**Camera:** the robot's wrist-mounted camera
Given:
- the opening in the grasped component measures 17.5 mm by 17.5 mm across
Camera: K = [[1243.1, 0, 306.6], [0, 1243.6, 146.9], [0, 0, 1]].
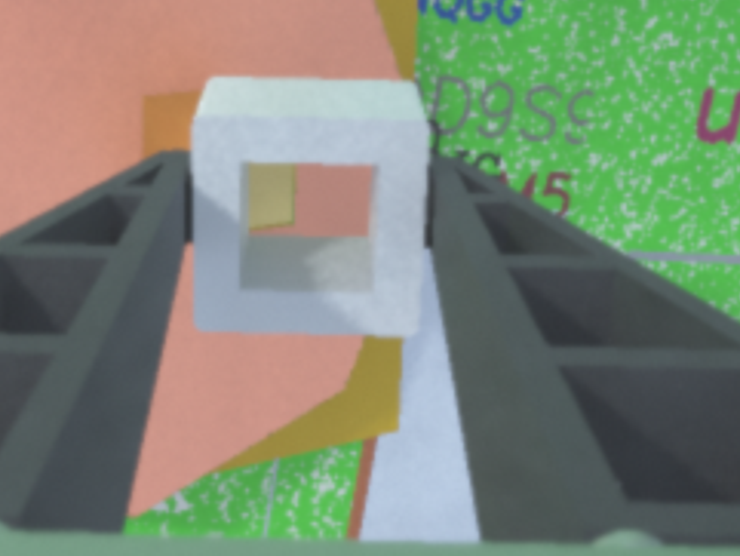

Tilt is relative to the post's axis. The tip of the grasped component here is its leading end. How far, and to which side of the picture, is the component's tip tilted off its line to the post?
25° to the right
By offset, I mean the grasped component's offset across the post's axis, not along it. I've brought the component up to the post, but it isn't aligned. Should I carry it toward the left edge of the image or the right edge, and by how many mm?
The left edge, 3.0 mm
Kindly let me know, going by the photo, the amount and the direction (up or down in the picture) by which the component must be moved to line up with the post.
Down, 5.0 mm
